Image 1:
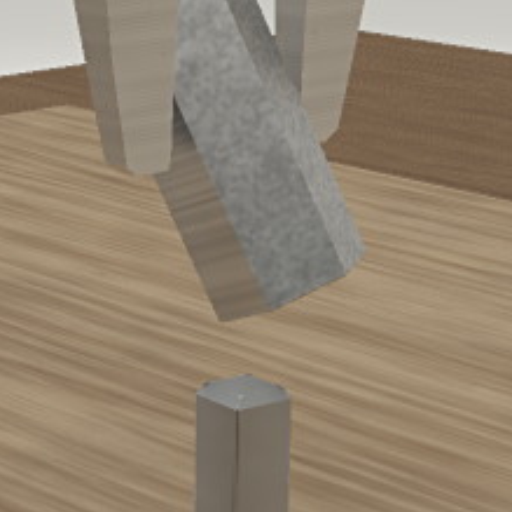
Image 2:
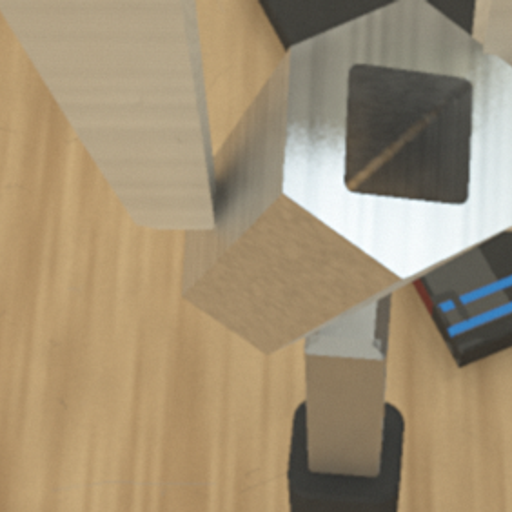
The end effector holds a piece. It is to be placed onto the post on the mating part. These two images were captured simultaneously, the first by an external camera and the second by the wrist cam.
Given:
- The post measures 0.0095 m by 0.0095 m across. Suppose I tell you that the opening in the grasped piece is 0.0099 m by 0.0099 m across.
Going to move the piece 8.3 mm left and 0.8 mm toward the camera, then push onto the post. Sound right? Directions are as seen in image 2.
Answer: No. That move goes the wrong way. Tilt the piece's tail end 14 degrees left and 22 degrees away from the camera, pivoting on its leading end. Turn it 5 degrees clockwise, as seen from its tail end. Move the piece 8.3 mm right and 0.8 mm toward the camera. Then slide it straight on.
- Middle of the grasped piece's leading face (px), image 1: (293, 288)
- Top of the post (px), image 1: (243, 383)
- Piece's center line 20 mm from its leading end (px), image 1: (232, 151)
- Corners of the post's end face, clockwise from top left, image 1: (202, 381), (248, 371), (285, 385), (238, 396)
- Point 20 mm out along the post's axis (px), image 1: (246, 236)
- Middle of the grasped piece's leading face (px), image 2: (271, 254)
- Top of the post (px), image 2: (348, 313)
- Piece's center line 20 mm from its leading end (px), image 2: (316, 215)
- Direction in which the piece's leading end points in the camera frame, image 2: [-0.27, 0.07, 0.96]
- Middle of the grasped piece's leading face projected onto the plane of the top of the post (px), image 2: (275, 309)
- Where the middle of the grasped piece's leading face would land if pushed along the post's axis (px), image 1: (291, 372)
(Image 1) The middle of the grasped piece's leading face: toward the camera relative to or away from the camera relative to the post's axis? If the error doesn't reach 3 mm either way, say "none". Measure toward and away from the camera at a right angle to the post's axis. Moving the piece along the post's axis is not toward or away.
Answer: Away
